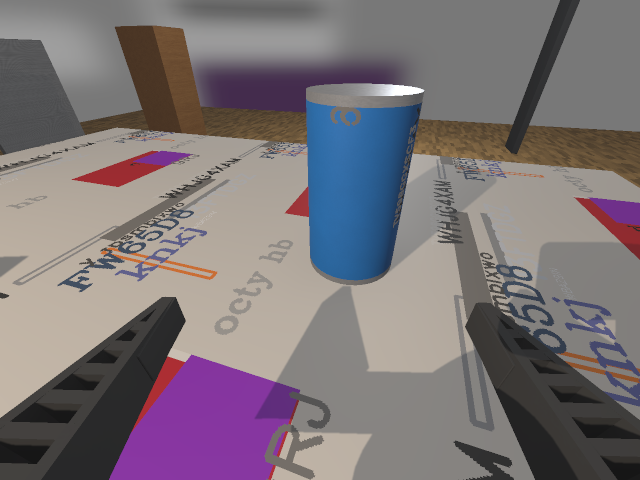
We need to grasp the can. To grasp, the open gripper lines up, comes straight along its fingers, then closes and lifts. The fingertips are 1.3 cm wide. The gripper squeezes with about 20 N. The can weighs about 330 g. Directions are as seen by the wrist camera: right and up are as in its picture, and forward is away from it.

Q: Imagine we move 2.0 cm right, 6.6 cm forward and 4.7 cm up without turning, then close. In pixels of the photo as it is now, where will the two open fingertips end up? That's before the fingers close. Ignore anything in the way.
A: [269, 205] and [442, 207]

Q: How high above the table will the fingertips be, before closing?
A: 6.2 cm

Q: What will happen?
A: It slips out as the fingers close.

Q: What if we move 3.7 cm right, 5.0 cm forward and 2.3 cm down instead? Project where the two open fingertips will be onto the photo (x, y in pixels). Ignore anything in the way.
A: [294, 328] and [486, 332]

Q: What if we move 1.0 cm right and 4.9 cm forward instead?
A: [246, 286] and [439, 289]

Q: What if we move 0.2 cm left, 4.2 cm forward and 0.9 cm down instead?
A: [217, 306] and [420, 310]

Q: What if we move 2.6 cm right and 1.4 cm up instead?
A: [253, 270] and [543, 275]
